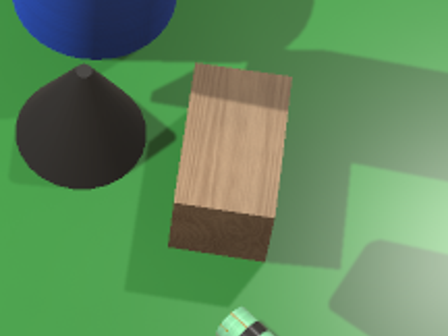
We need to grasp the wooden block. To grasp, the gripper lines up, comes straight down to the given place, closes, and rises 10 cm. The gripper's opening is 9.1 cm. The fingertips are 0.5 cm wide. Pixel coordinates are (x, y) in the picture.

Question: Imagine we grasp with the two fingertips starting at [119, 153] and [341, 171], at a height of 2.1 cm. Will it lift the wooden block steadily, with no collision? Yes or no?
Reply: Yes
